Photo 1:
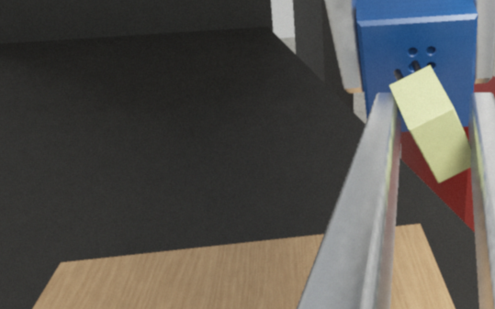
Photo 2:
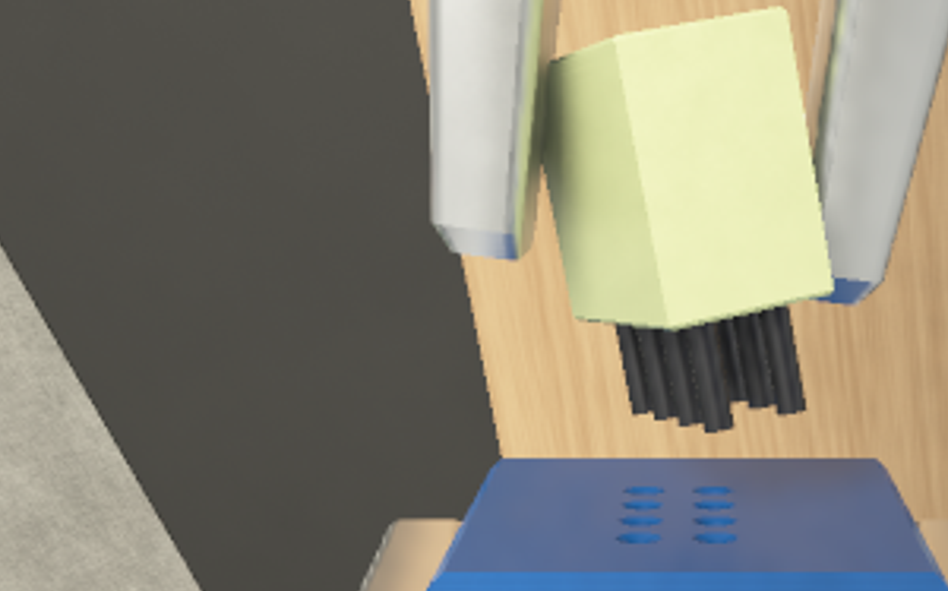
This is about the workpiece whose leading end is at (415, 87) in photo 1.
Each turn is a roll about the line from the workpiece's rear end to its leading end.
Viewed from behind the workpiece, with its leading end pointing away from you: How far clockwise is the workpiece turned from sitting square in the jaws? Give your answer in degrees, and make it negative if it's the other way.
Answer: -20

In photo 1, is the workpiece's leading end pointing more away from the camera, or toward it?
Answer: Away

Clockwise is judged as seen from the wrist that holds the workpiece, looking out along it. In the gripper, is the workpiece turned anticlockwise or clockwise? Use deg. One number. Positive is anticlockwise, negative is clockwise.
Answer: 20

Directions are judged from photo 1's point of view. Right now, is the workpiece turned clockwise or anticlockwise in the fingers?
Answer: Anticlockwise

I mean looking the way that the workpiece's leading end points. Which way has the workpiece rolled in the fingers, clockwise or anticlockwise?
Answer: Anticlockwise
